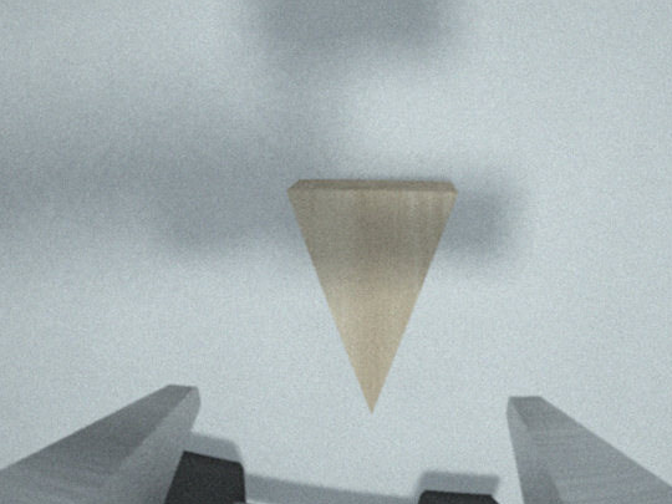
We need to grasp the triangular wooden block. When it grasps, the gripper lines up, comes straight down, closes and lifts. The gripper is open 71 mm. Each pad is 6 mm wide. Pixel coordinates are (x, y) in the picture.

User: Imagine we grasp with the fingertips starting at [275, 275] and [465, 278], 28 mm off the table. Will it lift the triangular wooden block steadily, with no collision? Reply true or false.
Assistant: false
